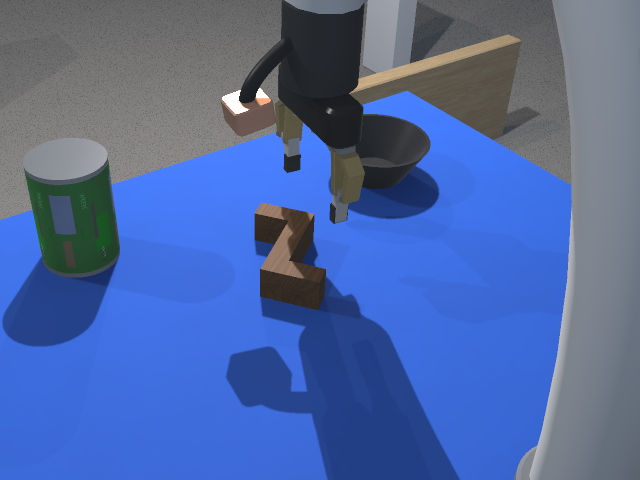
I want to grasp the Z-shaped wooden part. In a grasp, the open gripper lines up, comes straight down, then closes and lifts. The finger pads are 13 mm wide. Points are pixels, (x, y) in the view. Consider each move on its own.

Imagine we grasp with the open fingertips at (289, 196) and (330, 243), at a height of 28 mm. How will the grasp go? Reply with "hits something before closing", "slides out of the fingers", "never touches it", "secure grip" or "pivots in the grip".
slides out of the fingers

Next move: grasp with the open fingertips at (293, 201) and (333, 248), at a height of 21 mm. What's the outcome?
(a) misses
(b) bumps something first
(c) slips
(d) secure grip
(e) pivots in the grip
c

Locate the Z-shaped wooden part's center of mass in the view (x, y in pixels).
(288, 253)

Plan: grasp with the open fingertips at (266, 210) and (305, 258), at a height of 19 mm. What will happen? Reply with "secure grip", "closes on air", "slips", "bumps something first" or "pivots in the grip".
slips

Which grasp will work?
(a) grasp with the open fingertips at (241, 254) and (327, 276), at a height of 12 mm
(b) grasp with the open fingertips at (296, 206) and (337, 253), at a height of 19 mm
(a)

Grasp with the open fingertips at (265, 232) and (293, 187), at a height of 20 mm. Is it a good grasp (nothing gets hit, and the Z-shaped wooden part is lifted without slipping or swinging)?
Yes.

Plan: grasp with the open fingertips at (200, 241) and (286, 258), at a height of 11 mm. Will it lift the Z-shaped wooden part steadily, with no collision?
No

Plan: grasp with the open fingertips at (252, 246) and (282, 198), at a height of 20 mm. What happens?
It's held firmly, and lifts cleanly.

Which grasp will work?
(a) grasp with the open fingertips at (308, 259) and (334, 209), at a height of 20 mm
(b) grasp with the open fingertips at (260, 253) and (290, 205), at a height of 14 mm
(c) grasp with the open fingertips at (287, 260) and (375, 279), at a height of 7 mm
(b)
